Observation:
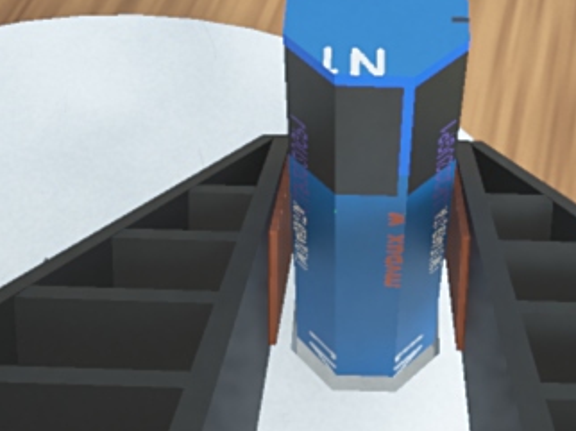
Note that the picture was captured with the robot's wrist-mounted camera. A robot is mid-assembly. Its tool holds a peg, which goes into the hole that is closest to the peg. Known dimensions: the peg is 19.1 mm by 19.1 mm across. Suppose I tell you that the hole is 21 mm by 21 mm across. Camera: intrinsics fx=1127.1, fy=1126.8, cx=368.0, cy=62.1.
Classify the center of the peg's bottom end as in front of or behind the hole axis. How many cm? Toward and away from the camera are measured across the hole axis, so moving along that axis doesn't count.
0.0 cm
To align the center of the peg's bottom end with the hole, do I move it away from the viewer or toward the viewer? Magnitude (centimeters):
0.0 cm
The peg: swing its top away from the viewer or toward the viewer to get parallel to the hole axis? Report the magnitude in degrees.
away, 0.2°
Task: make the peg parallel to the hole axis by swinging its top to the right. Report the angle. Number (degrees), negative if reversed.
-0.1
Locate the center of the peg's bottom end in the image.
x=366, y=314
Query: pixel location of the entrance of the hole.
x=366, y=324
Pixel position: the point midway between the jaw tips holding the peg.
x=370, y=184
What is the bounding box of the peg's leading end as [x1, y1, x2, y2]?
[297, 257, 434, 376]
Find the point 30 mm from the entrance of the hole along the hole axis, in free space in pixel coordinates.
x=370, y=195
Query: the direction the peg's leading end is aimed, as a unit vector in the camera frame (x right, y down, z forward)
[-0.02, 0.70, 0.72]
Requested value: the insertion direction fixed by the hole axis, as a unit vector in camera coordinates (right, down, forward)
[-0.02, 0.70, 0.71]
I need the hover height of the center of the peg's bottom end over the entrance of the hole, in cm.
0.3 cm
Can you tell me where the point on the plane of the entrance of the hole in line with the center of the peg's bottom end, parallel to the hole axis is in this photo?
x=366, y=325
